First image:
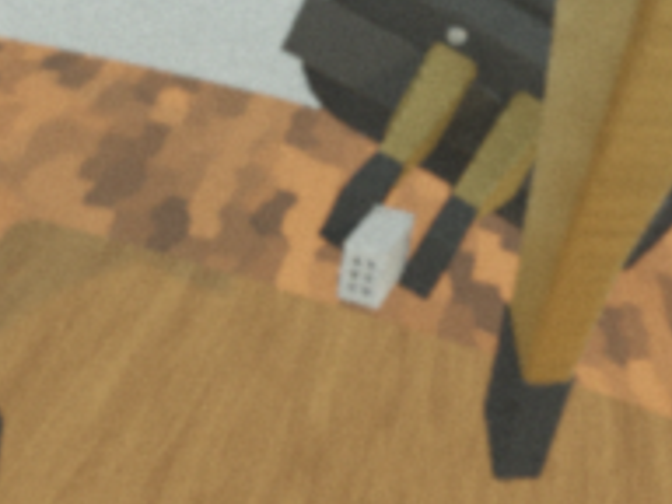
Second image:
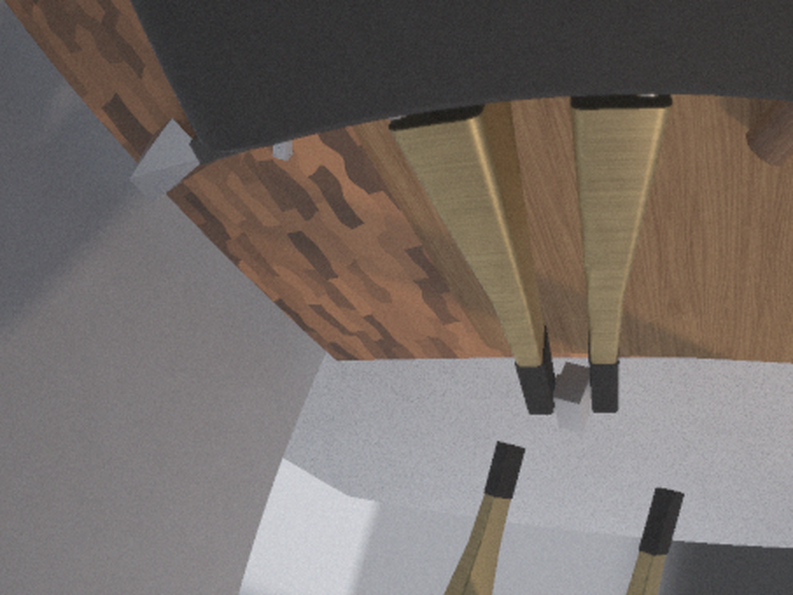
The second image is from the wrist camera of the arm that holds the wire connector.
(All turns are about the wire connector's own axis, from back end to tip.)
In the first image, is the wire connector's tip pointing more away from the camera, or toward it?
Toward
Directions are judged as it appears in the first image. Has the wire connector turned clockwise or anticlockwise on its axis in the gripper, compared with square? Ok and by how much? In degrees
18.2° anticlockwise
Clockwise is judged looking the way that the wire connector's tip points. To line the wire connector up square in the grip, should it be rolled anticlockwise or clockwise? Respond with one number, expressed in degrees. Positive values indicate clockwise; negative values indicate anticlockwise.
-18.2
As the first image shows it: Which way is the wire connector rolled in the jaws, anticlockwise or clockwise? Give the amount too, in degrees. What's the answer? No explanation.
18.2° anticlockwise
